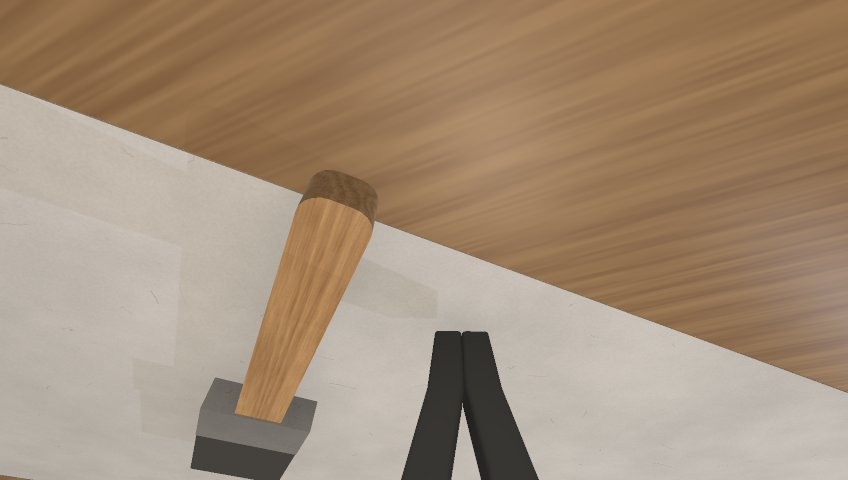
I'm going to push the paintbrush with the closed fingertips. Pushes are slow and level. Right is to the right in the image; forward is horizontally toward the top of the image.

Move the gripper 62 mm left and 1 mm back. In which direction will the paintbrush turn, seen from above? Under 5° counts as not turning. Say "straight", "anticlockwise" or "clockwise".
anticlockwise

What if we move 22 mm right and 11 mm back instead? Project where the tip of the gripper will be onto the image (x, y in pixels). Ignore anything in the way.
[522, 365]

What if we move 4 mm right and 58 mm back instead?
[462, 426]

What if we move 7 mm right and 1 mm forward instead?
[482, 343]

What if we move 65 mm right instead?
[666, 348]
